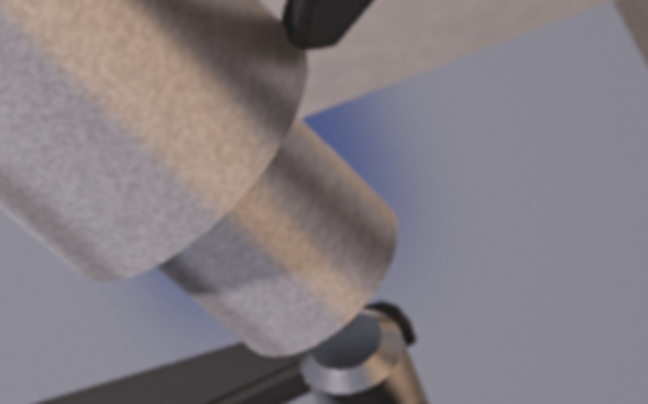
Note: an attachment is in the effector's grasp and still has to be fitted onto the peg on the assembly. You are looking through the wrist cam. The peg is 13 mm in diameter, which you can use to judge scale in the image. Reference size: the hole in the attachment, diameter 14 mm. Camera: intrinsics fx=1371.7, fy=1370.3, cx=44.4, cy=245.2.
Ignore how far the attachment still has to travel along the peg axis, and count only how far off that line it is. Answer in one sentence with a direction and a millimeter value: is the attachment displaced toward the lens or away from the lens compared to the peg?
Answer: It is displaced 2 mm away from the lens.
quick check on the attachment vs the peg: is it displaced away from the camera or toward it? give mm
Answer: away from the camera, 2 mm
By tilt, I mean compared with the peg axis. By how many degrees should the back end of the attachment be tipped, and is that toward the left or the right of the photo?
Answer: 19°, toward the right.
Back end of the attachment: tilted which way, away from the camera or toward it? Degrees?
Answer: Away from the camera, 11°
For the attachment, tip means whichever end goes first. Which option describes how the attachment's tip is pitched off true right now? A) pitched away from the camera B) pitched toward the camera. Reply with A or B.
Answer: B
